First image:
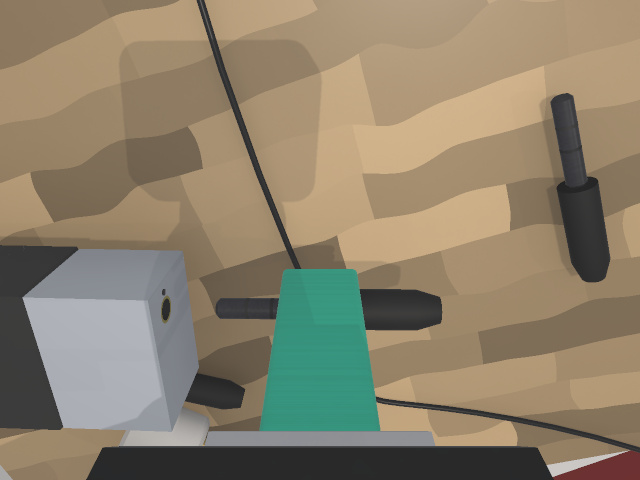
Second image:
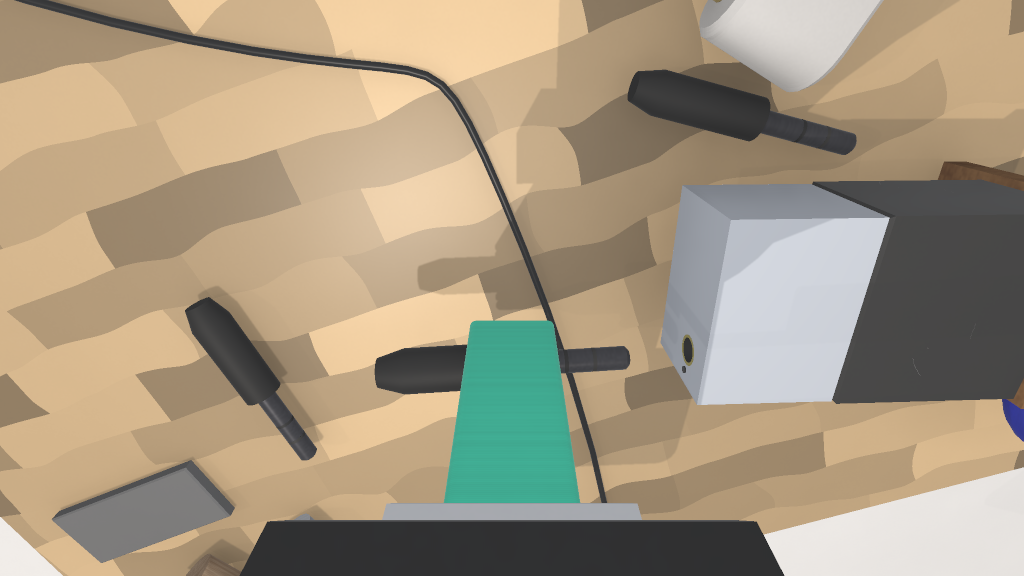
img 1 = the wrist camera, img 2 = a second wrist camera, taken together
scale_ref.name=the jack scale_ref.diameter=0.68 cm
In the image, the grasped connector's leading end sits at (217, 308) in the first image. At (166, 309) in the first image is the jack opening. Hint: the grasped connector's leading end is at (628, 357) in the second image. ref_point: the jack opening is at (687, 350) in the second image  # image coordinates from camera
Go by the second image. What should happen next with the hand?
Tilt the grasped connector's rear end 2 degrees toward the top of the picture, pivoting on its tip. Move the grasped connector 1.6 mm toward the top of the picture. Then slide it straight in.
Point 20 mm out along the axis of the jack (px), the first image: (230, 311)
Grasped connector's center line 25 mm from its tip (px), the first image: (299, 308)
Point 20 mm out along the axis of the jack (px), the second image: (614, 351)
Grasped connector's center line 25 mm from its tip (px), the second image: (535, 363)
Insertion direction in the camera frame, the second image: [1.00, -0.02, 0.04]
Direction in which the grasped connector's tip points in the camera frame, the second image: [1.00, -0.06, 0.04]
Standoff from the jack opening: 16.4 mm
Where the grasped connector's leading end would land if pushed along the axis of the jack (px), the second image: (688, 356)
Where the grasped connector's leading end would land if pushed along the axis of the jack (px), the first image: (164, 306)
